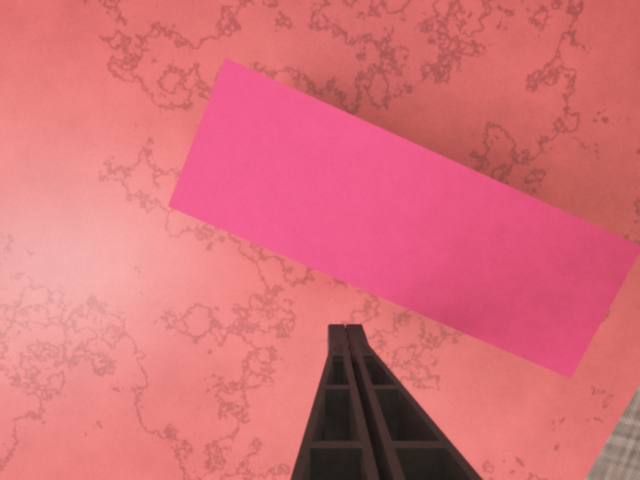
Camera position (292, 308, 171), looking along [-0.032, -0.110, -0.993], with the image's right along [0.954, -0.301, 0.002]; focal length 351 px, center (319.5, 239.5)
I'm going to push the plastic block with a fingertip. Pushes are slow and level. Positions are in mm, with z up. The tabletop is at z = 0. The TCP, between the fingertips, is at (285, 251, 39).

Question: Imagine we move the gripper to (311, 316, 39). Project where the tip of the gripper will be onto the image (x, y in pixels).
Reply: (362, 162)

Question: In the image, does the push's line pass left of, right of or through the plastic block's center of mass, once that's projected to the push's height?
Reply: Left of it

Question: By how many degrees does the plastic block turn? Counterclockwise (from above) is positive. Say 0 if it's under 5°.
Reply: -31
